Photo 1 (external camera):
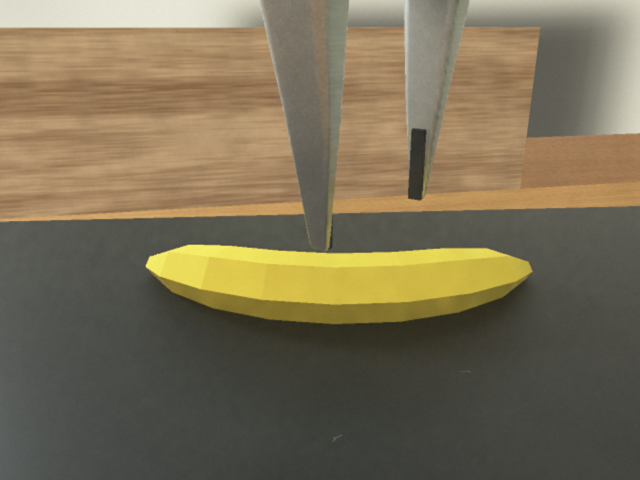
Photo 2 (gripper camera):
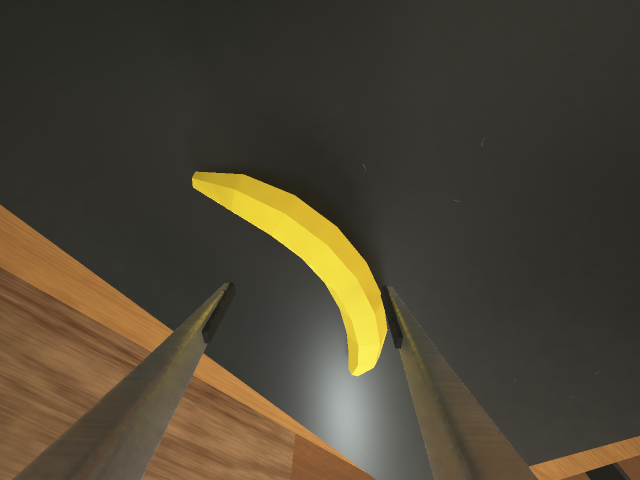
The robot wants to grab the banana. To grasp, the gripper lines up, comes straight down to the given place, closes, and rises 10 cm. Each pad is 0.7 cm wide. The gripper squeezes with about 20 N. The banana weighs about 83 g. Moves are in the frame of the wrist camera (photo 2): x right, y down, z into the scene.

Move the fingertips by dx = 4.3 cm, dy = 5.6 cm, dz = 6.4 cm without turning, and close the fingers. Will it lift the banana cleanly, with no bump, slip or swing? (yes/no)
yes
